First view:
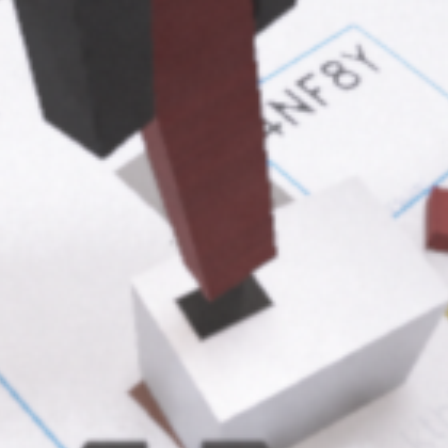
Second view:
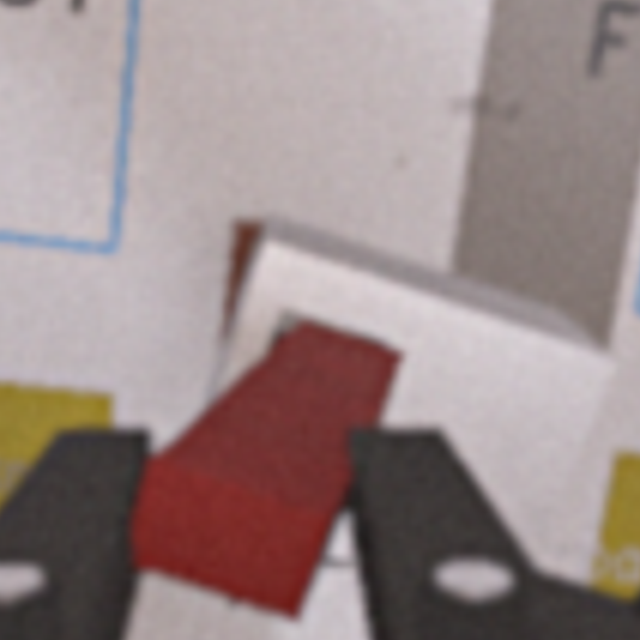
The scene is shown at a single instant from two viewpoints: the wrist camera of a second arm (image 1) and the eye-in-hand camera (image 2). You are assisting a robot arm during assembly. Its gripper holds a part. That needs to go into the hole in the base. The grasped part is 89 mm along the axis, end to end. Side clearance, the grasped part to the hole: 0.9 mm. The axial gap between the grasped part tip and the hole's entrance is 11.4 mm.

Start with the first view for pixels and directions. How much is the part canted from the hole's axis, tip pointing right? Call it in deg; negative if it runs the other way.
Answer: 7.7
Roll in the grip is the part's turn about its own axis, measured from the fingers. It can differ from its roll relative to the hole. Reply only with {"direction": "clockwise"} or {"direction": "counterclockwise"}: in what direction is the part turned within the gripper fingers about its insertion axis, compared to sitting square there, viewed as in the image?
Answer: {"direction": "clockwise"}
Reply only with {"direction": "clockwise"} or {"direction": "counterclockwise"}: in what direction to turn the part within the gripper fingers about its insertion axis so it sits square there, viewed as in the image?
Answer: {"direction": "counterclockwise"}
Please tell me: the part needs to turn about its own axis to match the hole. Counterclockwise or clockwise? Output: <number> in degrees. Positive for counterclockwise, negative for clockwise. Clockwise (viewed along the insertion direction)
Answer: -2.4
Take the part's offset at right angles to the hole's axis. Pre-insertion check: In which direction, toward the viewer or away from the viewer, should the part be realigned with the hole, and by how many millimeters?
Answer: Toward the viewer, 3.0 mm
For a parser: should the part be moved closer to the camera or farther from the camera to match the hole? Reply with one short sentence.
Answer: It should be moved closer to the camera.
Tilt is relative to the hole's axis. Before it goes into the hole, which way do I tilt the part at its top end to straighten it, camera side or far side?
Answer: Far side
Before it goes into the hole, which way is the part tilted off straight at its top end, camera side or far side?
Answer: Camera side
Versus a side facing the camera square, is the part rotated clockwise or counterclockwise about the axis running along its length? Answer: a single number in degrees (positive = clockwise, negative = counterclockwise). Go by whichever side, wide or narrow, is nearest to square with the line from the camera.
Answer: -23.2
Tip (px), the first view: (230, 261)
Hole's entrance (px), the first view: (224, 301)
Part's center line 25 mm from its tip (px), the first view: (217, 199)
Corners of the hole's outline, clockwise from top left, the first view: (172, 299), (246, 263), (276, 304), (200, 343)
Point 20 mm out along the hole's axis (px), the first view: (229, 250)
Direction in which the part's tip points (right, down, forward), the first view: [0.13, 0.24, 0.96]
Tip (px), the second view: (344, 365)
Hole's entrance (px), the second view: (323, 358)
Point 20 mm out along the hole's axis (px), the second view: (329, 387)
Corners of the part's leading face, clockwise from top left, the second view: (302, 317), (406, 350), (386, 412), (283, 379)
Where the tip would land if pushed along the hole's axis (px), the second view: (340, 349)
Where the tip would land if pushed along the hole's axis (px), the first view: (227, 289)
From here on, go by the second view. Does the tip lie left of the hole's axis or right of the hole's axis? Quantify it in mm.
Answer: Right, 2.7 mm
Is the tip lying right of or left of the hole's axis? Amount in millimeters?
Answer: Right, 2.7 mm
